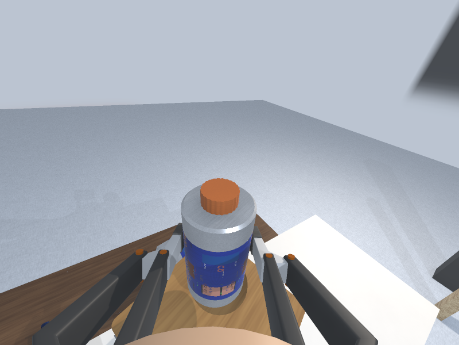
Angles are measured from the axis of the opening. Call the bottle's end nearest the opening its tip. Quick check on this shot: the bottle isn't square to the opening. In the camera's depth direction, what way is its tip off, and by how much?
Toward the camera, 3°
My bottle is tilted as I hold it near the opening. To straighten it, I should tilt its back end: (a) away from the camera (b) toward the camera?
b
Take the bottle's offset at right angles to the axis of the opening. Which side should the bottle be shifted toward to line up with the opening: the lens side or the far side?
the far side
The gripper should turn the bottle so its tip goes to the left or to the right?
So the tip goes to the left.
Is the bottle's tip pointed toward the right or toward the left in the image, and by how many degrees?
Toward the right, 6°
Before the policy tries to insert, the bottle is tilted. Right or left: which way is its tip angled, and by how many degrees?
Right, 6 degrees
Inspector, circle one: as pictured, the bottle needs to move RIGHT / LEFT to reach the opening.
Right
